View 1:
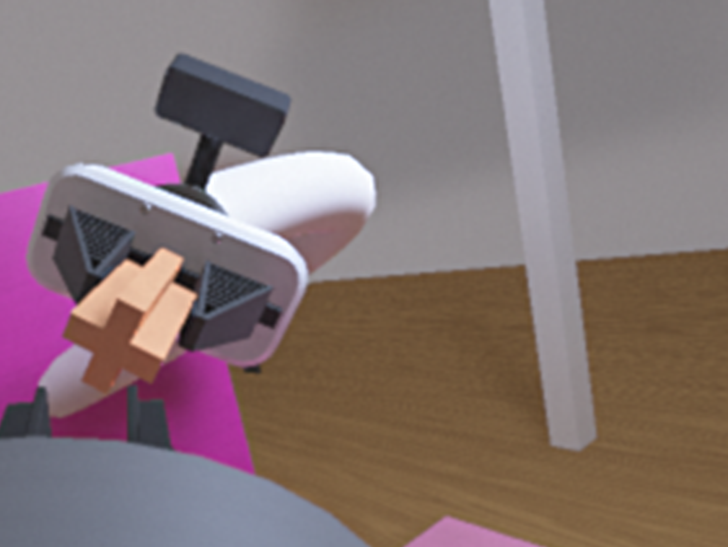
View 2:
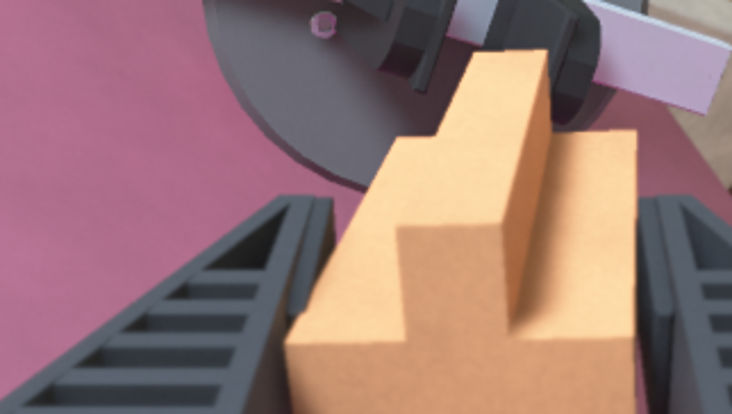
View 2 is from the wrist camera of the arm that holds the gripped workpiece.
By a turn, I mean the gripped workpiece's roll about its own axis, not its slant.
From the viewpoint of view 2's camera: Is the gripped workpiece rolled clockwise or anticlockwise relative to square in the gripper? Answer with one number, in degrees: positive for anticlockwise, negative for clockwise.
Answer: 3

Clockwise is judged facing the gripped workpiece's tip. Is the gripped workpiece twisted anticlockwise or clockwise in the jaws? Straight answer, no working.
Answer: clockwise

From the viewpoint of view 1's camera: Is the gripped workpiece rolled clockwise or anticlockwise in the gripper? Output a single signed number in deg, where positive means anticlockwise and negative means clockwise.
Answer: -3
